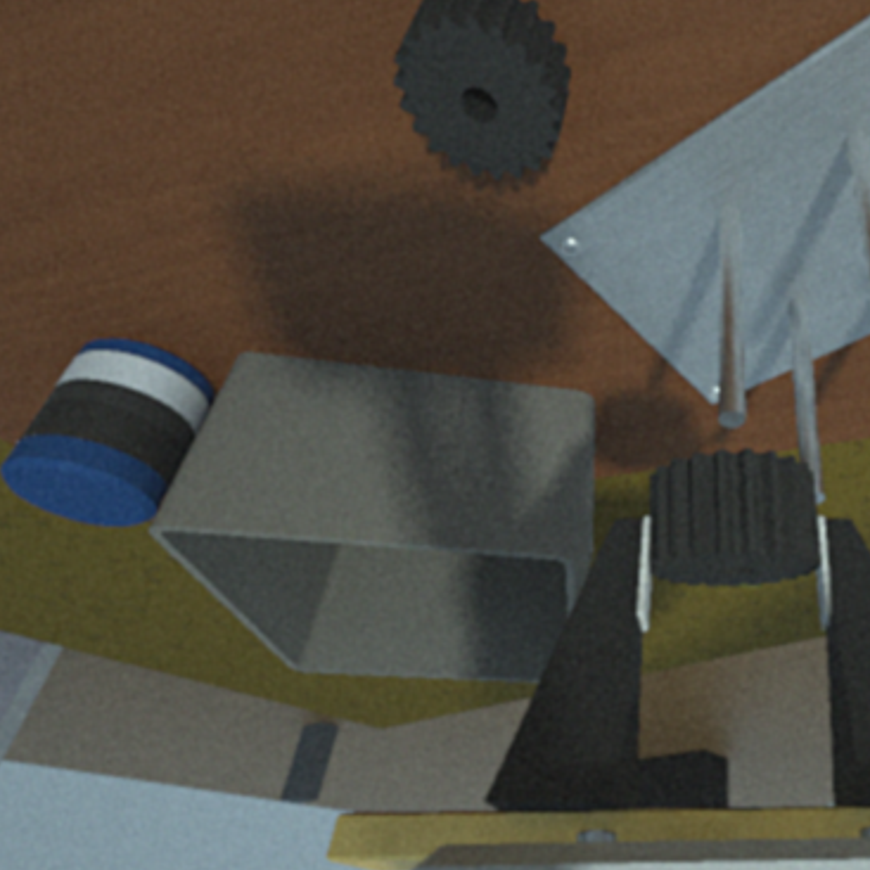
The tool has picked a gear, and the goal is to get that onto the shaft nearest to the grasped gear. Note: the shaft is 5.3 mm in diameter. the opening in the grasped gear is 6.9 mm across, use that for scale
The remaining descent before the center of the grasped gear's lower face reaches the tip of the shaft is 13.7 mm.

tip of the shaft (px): (732, 419)
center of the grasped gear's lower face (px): (732, 479)
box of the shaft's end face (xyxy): [718, 410, 745, 427]
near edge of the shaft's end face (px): (731, 410)
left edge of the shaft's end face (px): (718, 419)
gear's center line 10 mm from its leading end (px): (734, 530)
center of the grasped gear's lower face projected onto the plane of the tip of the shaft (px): (731, 422)
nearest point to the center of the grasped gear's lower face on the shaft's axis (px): (732, 476)
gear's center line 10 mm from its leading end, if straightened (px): (732, 524)
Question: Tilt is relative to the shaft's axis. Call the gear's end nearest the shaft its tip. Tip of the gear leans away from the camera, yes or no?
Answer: No
